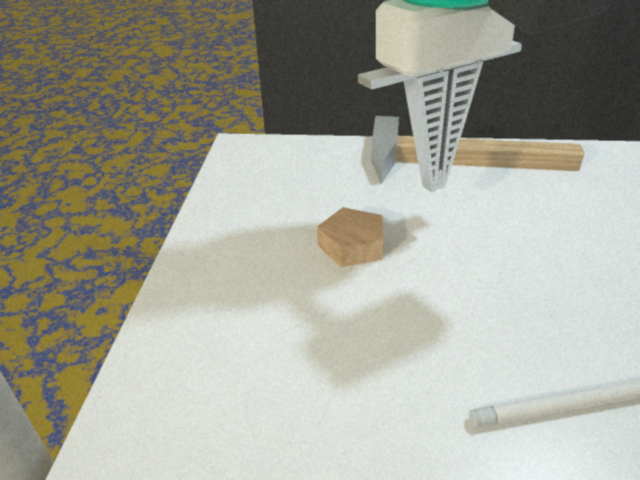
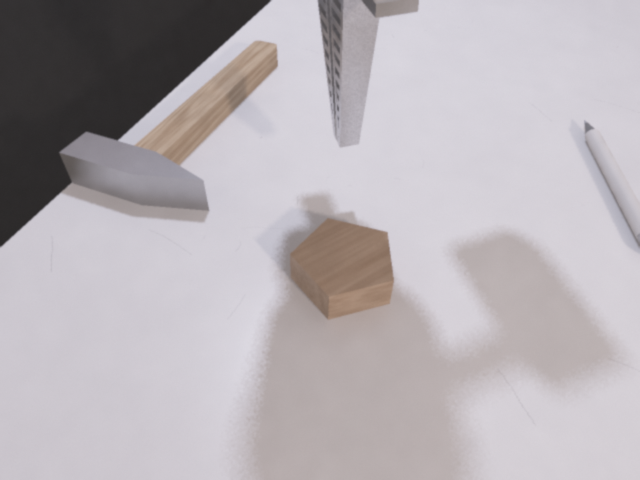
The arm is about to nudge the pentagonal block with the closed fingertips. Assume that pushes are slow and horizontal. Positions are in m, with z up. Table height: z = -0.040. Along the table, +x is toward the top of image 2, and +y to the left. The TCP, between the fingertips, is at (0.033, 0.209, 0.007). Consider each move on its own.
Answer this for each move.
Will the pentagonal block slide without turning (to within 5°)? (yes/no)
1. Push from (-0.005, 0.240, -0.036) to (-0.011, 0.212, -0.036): no
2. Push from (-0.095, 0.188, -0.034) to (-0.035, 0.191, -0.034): no
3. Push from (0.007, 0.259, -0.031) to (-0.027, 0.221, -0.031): yes
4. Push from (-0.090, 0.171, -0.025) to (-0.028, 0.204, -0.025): no
